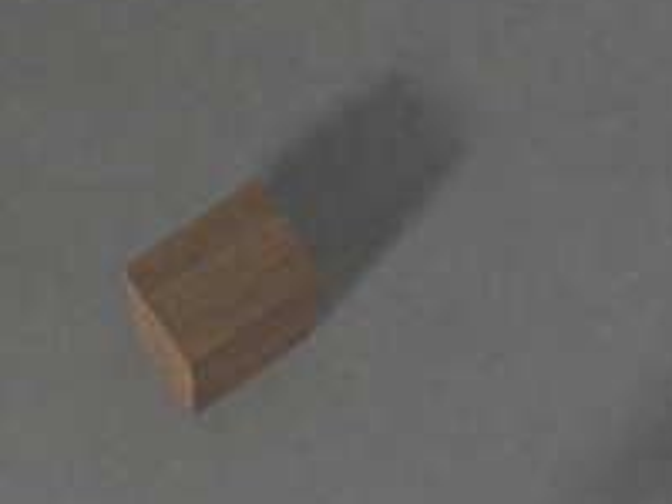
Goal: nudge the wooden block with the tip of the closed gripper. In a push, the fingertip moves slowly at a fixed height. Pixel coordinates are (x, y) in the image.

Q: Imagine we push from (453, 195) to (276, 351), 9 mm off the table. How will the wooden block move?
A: It slides, and turns clockwise by about 45° (seen from above).
